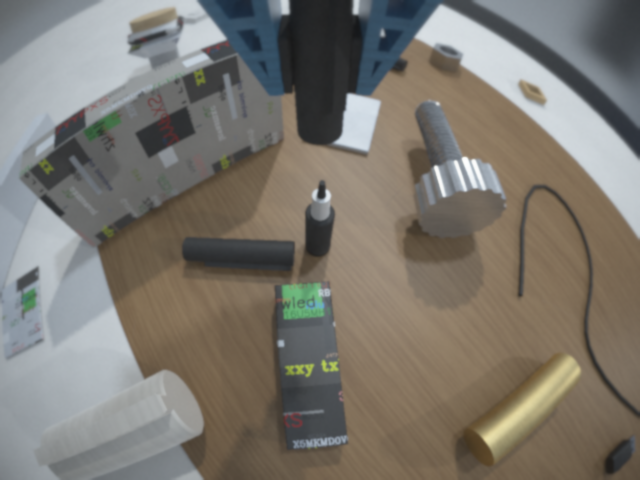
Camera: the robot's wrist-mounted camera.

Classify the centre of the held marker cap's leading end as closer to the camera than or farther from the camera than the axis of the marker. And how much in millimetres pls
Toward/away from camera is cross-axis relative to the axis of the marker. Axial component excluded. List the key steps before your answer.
Leading end at (320, 130), marker at (322, 182)
Gap along the axis ≈ 31.0 mm
Pushed straight on, it lands at (316, 196)
Its miss has a component of 13.9 px closer to the camera
Scale that way ≈ 2.18 px/mm
Offset = 13.9 / 2.18 = 6.4 mm
So: closer, 6.4 mm

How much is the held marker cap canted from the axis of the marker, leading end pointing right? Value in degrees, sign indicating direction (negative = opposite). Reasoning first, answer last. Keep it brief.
Leading end at (320, 130)
30 mm back along its center line: (320, 29)
If it were straight, that would be at (325, 30)
The difference has a component of 5.6 px left
At about 4.77 px/mm, that's 5.6 / 4.77 = 1.2 mm
Its top leans asin(1.2 / 30) = 2° that way, so its leading end points right
So: 2

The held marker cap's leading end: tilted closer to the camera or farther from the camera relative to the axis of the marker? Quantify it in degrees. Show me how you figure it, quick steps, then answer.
Leading end at (320, 130)
30 mm back along its center line: (320, 29)
If it were straight, that would be at (325, 30)
The difference has a component of 0.5 px farther from the camera
At about 1.65 px/mm, that's 0.5 / 1.65 = 0.3 mm
Its top leans asin(0.3 / 30) = 1° that way, so its leading end points closer to the camera
So: closer, 1 deg
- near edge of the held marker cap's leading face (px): (318, 146)
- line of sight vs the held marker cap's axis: 49 deg
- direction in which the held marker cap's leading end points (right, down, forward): [0.00, 0.47, 0.88]
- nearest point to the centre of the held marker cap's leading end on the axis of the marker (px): (327, 117)
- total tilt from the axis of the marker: 2 deg
